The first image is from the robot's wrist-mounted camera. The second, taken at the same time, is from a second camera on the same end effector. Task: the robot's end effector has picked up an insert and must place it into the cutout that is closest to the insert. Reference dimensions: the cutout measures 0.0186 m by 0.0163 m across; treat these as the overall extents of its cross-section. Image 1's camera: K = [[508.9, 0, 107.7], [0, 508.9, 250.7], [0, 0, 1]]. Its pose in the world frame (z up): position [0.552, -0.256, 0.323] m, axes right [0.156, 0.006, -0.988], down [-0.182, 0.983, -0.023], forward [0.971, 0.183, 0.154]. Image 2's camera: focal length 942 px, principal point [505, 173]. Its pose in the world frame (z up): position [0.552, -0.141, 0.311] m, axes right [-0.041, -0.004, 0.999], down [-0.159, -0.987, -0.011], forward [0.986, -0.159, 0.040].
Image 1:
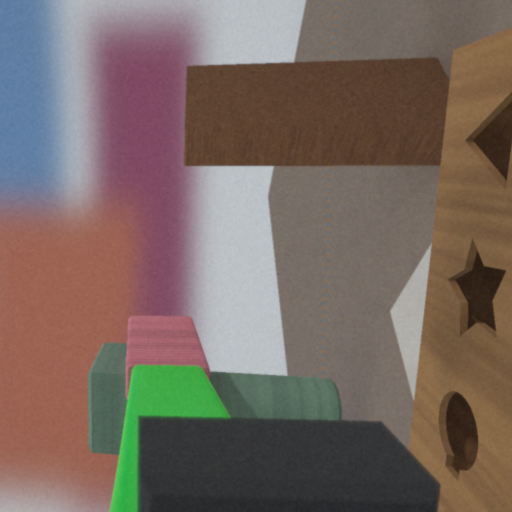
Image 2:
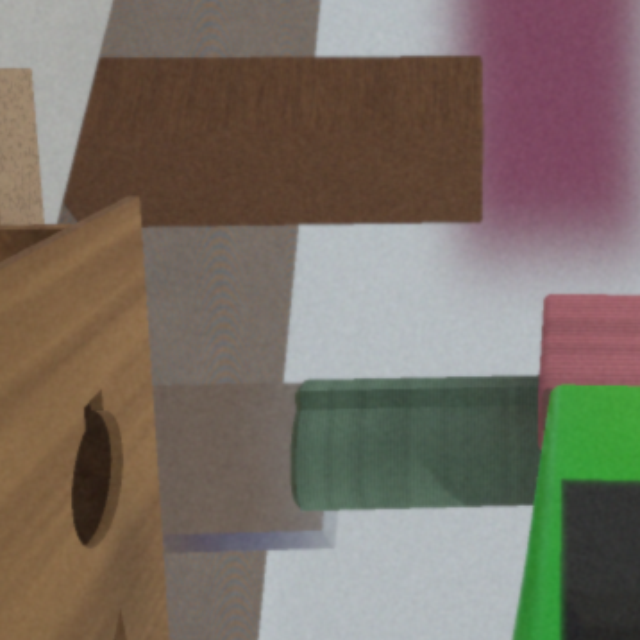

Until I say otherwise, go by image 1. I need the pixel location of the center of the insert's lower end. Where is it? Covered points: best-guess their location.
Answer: [334, 409]
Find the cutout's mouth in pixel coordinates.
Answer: [457, 430]
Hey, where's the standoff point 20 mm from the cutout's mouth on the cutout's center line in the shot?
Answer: [358, 423]
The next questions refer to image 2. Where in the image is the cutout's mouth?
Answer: [99, 477]
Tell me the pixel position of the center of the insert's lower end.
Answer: [299, 453]
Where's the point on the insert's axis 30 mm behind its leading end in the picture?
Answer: [526, 448]
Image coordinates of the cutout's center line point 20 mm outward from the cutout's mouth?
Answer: [261, 474]
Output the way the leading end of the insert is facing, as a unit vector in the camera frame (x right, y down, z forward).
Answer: [-1.00, 0.01, -0.04]
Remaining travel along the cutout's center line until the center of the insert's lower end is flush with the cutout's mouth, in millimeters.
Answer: 23.8 mm
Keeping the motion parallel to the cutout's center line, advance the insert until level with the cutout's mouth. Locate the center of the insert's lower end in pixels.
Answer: [115, 457]
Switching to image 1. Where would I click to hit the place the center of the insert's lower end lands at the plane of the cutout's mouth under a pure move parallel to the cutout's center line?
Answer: [444, 417]
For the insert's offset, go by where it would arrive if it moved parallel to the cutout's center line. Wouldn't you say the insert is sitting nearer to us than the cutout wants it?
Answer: No
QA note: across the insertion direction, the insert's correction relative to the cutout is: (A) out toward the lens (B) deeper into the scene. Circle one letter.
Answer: A
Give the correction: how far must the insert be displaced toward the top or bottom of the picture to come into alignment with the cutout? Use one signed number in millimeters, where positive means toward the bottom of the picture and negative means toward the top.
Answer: +2.6 mm
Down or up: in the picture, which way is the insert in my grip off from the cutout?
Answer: up
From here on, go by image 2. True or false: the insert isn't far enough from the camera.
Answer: False
